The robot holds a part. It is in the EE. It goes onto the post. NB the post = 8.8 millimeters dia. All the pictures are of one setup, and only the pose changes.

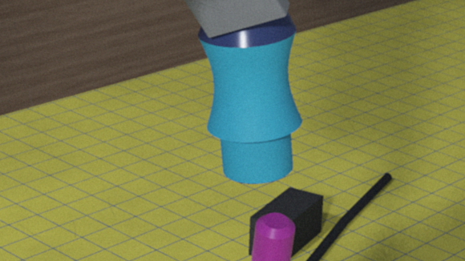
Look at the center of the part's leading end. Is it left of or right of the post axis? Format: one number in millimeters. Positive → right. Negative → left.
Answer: -5.3
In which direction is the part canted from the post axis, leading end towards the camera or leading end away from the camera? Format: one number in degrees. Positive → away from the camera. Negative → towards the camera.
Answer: -12.0
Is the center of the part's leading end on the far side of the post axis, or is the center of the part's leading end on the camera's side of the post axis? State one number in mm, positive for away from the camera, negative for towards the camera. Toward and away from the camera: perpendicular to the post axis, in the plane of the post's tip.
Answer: 6.0
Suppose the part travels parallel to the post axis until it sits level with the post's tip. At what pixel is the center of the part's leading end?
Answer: (254, 201)
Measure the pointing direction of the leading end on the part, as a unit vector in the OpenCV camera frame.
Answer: [0.03, 0.91, 0.42]

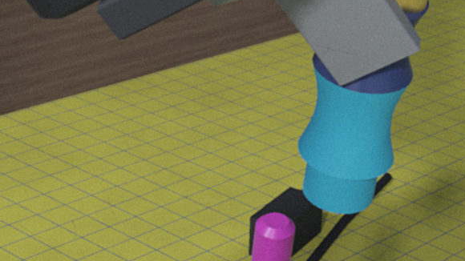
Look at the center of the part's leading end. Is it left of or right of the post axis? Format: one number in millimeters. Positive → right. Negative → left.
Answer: 12.3
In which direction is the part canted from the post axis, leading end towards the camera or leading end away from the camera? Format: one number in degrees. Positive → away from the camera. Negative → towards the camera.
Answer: -2.1
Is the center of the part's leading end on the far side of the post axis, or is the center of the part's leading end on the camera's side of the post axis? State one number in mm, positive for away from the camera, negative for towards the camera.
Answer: -0.6
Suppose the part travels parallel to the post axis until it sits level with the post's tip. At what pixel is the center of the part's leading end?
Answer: (331, 230)
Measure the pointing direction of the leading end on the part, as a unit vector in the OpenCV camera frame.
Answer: [-0.18, 0.81, 0.56]

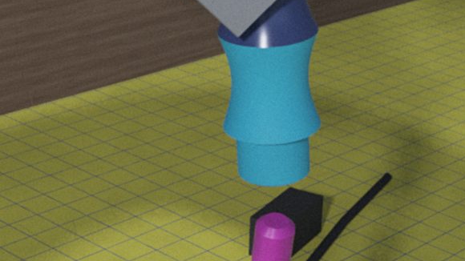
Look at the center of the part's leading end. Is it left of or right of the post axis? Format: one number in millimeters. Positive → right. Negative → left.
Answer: -1.9
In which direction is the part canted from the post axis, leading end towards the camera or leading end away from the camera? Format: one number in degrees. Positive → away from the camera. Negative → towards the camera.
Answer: -10.7
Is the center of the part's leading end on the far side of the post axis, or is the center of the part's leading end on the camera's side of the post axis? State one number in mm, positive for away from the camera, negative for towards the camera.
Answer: 0.1
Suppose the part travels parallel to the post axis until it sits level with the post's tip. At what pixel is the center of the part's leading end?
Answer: (267, 219)
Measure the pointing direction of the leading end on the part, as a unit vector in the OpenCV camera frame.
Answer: [0.00, 0.90, 0.44]
